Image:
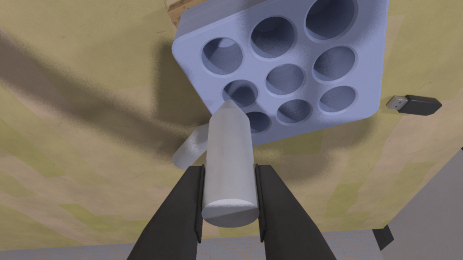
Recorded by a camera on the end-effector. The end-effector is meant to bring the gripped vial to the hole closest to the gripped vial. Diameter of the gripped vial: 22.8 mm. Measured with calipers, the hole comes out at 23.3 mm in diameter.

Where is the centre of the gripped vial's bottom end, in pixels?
(229, 103)

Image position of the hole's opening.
(240, 95)

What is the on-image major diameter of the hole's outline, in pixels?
36

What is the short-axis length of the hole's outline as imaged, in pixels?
28

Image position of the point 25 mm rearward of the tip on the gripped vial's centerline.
(229, 130)

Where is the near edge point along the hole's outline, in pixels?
(240, 81)

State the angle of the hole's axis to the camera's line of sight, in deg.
40

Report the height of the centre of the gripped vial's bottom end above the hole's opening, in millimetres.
7.0

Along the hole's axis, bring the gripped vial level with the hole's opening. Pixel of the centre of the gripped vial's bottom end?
(229, 95)

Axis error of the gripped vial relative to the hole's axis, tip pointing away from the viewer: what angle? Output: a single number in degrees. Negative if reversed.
6

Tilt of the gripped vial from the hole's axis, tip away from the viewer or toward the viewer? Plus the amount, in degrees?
6 deg away
